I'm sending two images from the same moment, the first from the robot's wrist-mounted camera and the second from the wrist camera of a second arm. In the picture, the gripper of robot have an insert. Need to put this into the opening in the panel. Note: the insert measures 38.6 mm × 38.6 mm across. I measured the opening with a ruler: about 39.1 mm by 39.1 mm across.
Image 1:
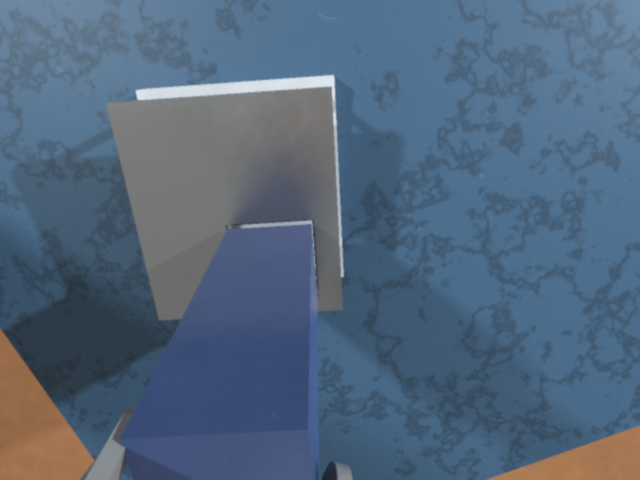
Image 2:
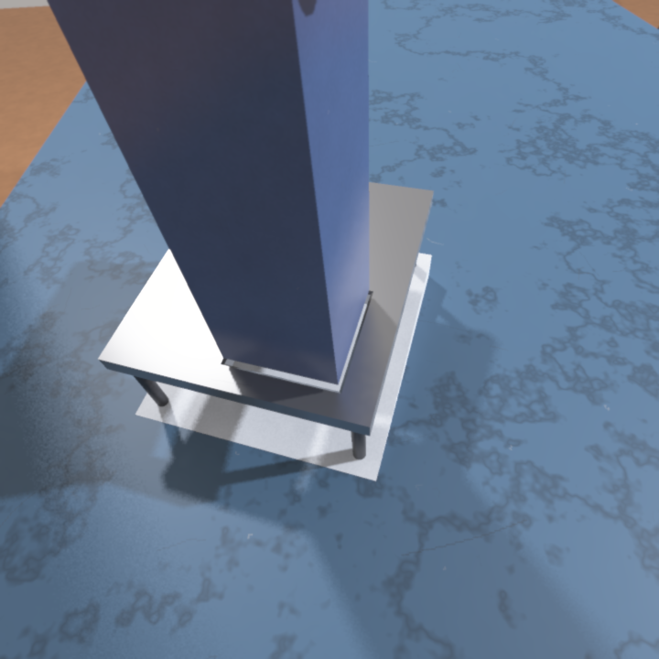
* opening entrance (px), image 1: (274, 261)
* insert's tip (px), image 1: (273, 264)
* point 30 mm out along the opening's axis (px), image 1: (267, 293)
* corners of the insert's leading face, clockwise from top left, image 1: (227, 229), (311, 223), (317, 297), (238, 302)
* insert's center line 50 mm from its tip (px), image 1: (261, 325)
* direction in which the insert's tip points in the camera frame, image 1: [0.00, -0.38, 0.92]
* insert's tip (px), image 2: (298, 322)
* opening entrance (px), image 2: (299, 326)
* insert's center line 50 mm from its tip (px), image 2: (273, 205)
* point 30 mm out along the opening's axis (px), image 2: (286, 266)
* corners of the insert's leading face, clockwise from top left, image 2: (265, 269), (369, 288), (338, 385), (222, 357)
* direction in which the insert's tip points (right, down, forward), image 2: [0.07, 0.56, 0.82]
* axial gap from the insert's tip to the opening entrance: 2.8 mm
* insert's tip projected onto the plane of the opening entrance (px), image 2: (299, 326)
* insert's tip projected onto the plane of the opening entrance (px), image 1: (274, 262)

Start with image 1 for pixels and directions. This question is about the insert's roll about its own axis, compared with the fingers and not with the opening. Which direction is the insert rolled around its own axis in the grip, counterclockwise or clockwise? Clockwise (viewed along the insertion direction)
counterclockwise

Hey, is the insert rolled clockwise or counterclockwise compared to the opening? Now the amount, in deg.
0 deg

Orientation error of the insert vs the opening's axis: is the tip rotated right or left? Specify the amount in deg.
0 deg

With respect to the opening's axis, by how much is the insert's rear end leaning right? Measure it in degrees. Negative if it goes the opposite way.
0

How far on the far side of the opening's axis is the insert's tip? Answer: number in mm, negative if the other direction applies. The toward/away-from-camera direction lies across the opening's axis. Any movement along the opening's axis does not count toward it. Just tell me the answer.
0.0
